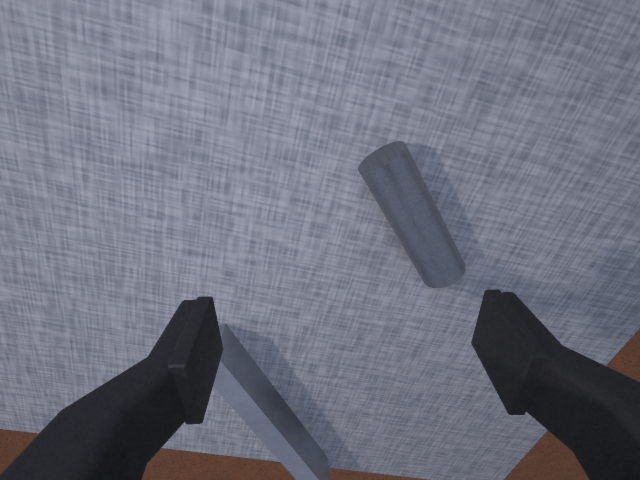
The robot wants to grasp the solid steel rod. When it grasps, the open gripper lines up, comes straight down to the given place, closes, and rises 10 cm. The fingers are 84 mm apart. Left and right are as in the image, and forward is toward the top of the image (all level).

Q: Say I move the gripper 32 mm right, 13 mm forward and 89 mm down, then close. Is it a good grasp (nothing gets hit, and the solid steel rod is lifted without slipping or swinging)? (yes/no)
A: yes

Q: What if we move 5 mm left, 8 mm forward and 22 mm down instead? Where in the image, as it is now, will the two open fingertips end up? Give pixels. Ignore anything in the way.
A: (215, 266) and (443, 261)

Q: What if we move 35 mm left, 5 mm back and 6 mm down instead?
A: (121, 324) and (365, 318)

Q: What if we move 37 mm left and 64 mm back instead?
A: (149, 444) and (353, 438)

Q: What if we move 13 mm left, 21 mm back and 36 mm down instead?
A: (214, 303) and (405, 299)

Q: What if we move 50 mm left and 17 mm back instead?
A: (80, 362) and (324, 356)

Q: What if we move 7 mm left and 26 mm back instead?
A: (209, 379) and (442, 373)

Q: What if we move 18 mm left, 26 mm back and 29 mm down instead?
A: (199, 324) and (394, 319)

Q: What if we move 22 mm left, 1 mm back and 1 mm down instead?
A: (150, 325) and (407, 319)
